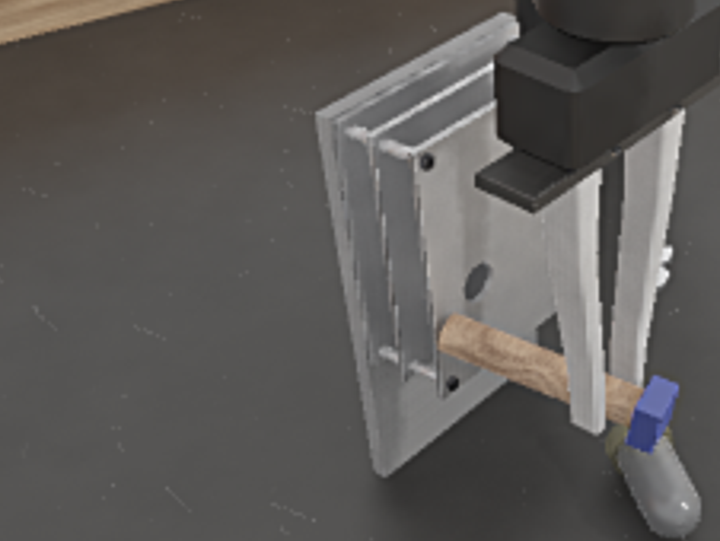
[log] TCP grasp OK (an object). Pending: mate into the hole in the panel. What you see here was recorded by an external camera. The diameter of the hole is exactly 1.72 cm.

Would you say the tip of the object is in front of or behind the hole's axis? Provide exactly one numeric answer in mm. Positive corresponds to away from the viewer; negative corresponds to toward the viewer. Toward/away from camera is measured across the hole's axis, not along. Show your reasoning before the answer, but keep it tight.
Tip at (448, 331), hole at (478, 283)
Gap along the axis ≈ 2.7 mm
Pushed straight in, it lands at (442, 329)
Its miss has a component of 13.1 px toward the viewer
Scale that way ≈ 1.47 px/mm
Offset = 13.1 / 1.47 = 8.9 mm
=> -8.9
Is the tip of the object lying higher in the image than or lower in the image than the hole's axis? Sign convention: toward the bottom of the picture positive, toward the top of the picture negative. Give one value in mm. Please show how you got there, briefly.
Tip at (448, 331), hole at (478, 283)
Gap along the axis ≈ 2.7 mm
Pushed straight in, it lands at (442, 329)
Its miss has a component of 56.9 px toward the bottom of the picture
Scale that way ≈ 2.54 px/mm
Offset = 56.9 / 2.54 = 22.4 mm
=> 22.4
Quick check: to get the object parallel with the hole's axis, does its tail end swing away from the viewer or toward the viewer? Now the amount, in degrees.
toward, 19 deg
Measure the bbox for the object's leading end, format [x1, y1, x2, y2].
[438, 312, 457, 351]
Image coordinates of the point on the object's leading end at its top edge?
(455, 312)
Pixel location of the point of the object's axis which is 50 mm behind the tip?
(565, 379)
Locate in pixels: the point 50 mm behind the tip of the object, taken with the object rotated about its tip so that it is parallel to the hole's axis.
(549, 379)
